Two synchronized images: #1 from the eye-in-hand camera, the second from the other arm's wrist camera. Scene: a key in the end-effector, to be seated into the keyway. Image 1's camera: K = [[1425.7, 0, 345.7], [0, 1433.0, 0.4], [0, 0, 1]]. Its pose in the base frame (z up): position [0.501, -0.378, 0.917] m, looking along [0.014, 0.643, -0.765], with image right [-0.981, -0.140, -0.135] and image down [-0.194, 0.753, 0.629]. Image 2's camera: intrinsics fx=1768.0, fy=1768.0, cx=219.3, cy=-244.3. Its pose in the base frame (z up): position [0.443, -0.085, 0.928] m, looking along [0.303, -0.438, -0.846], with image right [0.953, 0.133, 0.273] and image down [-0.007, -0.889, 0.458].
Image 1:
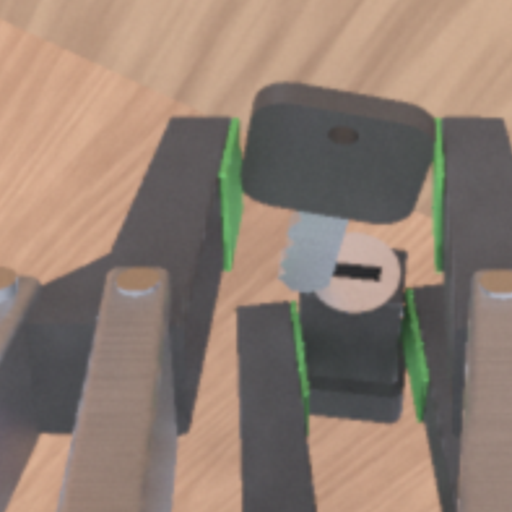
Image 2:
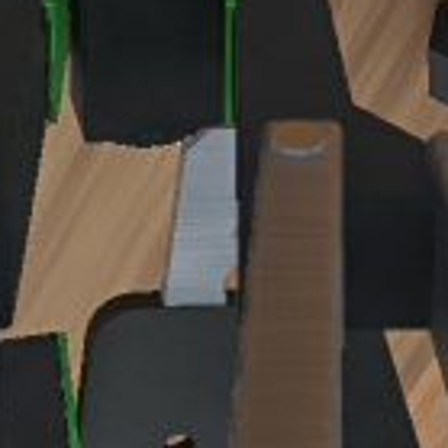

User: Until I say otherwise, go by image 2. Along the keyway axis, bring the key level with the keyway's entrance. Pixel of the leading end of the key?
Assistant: (221, 119)

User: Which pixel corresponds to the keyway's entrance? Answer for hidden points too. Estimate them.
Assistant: (146, 112)

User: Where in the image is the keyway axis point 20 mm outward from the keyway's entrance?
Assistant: (149, 261)

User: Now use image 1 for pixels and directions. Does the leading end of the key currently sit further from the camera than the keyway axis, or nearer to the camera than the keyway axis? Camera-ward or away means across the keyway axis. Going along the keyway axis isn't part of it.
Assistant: nearer

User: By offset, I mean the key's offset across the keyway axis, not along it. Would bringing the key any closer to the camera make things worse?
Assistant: Yes

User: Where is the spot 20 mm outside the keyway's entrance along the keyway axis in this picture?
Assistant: (357, 194)

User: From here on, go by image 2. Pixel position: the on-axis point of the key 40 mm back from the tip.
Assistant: (177, 425)

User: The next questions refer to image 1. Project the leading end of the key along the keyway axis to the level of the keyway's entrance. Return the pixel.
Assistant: (300, 286)

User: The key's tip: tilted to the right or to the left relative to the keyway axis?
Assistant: left

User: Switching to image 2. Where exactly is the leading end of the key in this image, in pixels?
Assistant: (221, 122)

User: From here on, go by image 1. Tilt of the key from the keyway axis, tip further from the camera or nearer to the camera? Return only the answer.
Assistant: further

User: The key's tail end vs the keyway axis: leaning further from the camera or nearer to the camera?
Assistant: nearer

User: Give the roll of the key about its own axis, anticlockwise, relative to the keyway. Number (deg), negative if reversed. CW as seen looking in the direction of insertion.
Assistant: 0.7

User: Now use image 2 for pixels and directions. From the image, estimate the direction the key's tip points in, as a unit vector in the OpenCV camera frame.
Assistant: [0.13, -0.95, -0.29]

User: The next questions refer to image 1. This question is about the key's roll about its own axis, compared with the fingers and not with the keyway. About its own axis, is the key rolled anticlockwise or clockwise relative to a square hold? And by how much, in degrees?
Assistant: clockwise, 4.5°

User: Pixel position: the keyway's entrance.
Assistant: (354, 271)

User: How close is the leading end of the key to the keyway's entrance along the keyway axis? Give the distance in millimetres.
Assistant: 0 mm

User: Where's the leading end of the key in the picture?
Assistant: (300, 284)

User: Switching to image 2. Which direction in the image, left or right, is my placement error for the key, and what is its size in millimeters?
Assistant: Right, 8 mm

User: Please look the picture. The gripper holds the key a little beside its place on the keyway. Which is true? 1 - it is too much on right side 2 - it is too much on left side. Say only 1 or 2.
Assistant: 1

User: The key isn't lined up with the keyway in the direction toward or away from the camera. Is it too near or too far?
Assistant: Too near

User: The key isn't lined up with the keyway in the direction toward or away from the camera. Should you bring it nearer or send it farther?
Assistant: Farther
